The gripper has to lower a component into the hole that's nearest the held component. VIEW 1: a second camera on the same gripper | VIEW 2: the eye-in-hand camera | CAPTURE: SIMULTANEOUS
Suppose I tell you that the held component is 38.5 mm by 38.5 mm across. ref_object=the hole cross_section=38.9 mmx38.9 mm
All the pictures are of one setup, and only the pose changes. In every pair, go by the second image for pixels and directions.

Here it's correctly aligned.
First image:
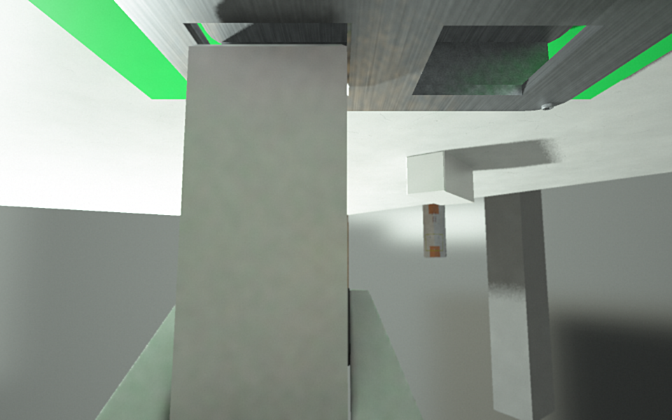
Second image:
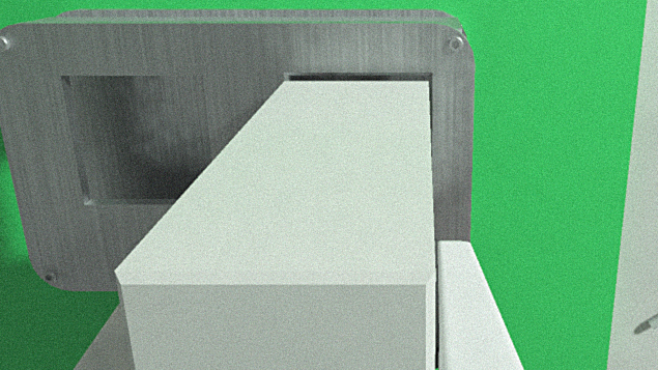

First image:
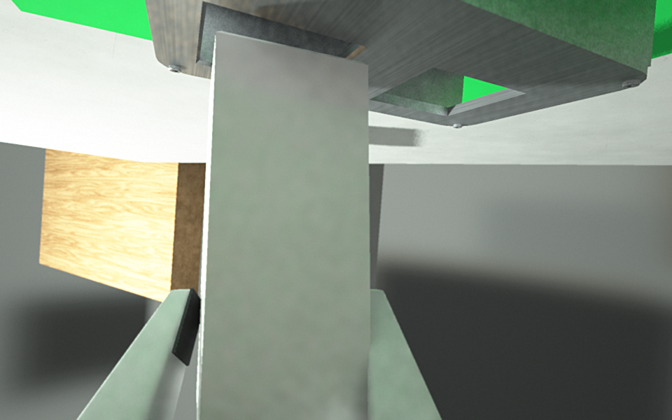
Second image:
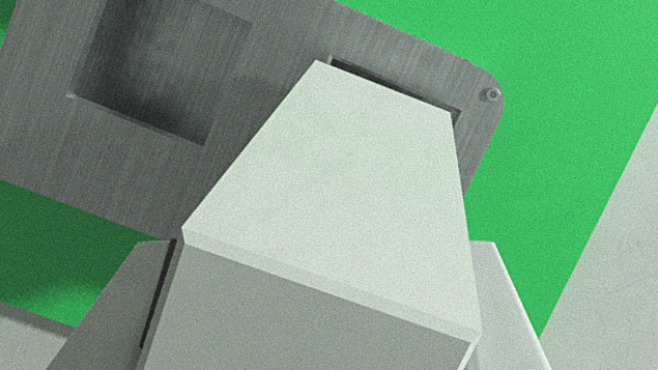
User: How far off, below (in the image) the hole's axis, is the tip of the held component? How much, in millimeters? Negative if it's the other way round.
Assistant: -1
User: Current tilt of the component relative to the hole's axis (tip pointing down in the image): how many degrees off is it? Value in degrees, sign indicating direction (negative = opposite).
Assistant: -7
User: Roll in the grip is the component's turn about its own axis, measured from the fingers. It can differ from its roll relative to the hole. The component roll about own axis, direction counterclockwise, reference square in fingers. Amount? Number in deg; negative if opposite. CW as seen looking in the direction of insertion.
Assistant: -22
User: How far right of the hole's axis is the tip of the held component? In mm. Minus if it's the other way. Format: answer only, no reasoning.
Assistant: -2
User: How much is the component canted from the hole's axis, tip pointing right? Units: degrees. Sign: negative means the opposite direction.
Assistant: +4
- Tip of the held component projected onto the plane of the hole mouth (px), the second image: [359, 142]
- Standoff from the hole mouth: 6 mm

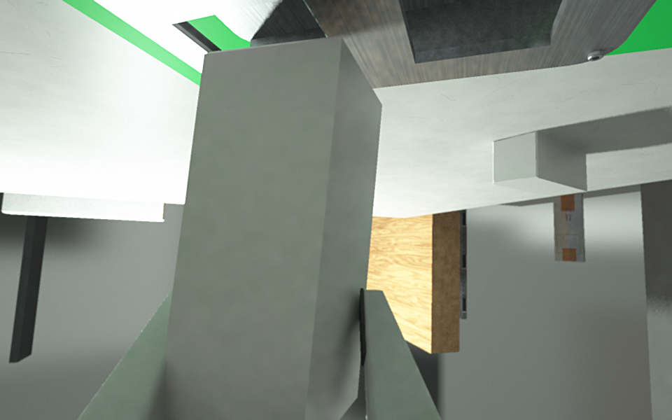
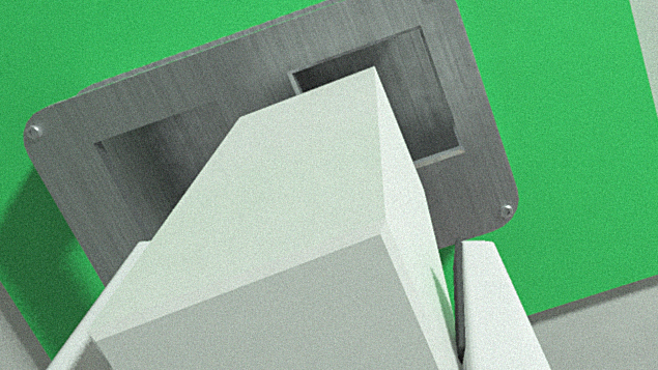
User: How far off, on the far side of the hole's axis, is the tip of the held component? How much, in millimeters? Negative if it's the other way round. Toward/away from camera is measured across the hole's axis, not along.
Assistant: +10
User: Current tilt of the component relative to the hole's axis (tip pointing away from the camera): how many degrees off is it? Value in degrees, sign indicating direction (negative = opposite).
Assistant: +2
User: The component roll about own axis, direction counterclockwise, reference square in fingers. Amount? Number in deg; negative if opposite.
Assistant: +20
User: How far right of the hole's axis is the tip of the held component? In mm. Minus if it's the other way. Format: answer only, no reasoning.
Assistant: -10
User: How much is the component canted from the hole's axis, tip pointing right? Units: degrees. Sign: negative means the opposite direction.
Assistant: -3
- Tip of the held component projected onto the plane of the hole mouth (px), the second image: [339, 138]
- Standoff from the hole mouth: 12 mm

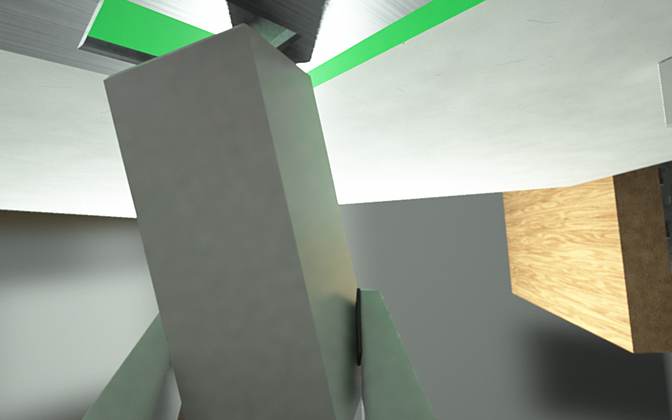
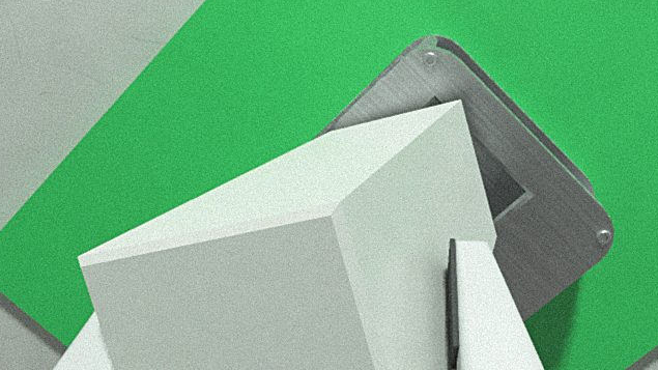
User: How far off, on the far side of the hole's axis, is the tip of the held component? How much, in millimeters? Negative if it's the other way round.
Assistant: -5
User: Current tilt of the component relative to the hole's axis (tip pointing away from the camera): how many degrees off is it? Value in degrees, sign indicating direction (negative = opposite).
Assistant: +5
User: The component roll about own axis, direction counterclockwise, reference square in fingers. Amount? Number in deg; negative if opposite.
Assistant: +15
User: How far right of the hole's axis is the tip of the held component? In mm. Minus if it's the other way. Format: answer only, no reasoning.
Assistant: -6
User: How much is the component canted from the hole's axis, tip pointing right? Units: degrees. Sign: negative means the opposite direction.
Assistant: +10
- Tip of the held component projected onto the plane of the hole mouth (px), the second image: [414, 174]
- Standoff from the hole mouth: 6 mm

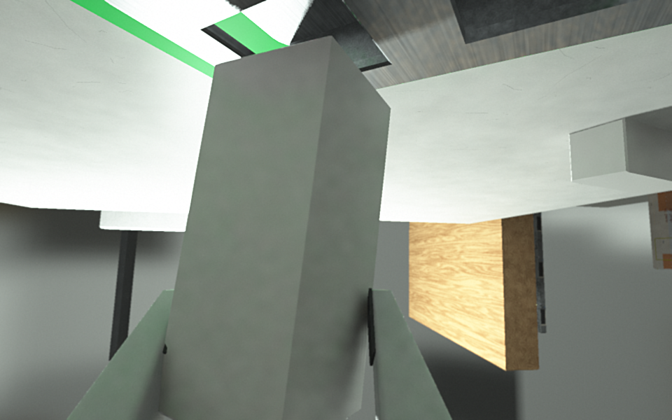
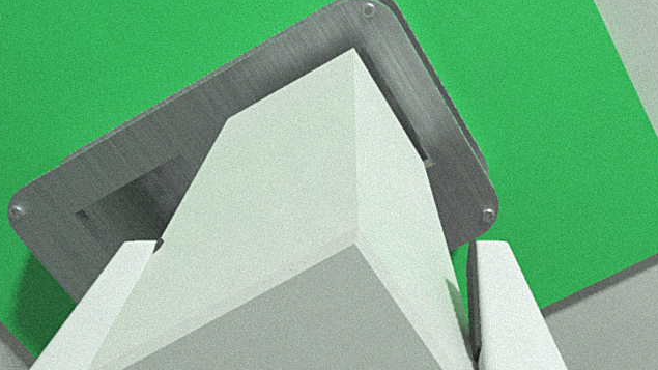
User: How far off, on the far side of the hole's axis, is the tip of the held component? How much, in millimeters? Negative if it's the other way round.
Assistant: -3
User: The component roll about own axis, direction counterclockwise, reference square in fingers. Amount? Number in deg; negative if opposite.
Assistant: +29
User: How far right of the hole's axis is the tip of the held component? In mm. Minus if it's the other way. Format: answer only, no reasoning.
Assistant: -3
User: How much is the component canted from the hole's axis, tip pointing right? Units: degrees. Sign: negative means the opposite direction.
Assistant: -5
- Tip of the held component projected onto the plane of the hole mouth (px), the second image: [333, 128]
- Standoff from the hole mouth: 10 mm
